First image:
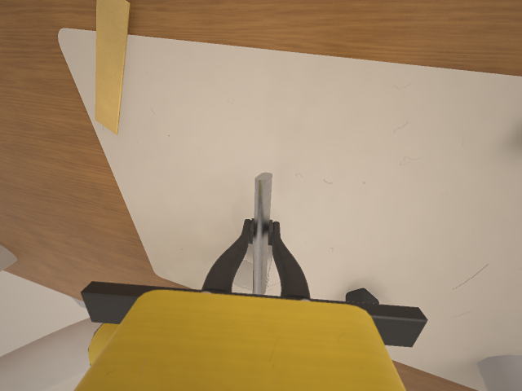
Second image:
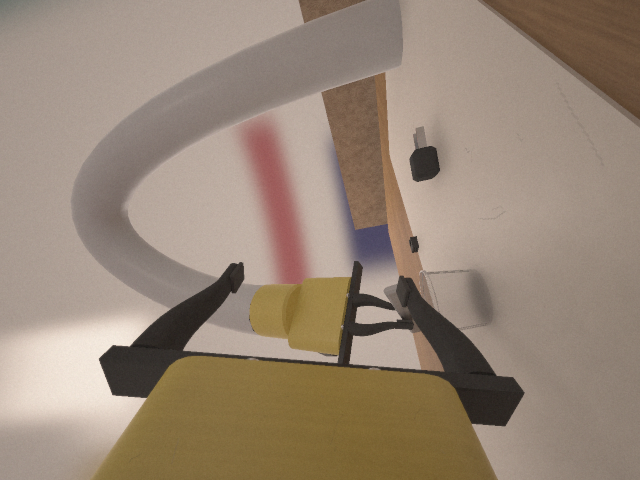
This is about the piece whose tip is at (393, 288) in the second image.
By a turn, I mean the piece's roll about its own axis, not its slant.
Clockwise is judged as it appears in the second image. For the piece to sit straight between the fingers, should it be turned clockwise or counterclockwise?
clockwise
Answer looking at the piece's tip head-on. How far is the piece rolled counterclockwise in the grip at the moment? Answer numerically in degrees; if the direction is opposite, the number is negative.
+18
